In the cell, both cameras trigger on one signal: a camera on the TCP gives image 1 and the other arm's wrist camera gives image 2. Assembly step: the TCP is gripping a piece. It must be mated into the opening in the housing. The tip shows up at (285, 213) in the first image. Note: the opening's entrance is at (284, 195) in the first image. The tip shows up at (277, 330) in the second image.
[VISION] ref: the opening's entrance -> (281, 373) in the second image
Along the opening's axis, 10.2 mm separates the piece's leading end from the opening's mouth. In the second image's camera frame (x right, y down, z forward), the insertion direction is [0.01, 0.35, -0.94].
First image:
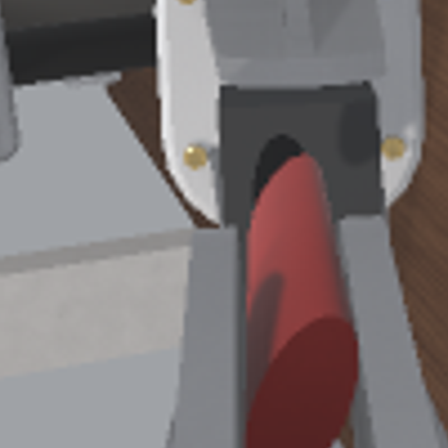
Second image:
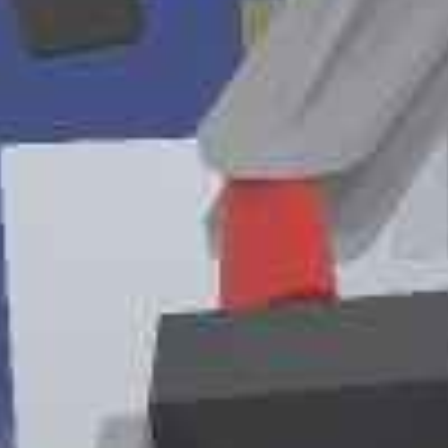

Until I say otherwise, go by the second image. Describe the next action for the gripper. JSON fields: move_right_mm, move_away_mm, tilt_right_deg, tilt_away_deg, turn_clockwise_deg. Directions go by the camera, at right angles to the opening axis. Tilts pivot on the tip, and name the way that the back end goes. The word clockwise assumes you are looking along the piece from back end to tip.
{"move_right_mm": 0.1, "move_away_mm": 0.0, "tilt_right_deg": 0, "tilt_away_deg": 0, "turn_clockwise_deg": -26}
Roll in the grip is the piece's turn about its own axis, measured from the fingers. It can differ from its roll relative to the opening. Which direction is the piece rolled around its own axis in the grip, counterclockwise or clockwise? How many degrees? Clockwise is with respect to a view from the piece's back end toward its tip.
Clockwise, 28°
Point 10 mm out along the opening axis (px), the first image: (285, 213)
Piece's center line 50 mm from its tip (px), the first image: (296, 345)
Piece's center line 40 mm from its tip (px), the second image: (271, 199)
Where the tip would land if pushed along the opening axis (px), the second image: (279, 373)
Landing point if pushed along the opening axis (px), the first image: (284, 194)
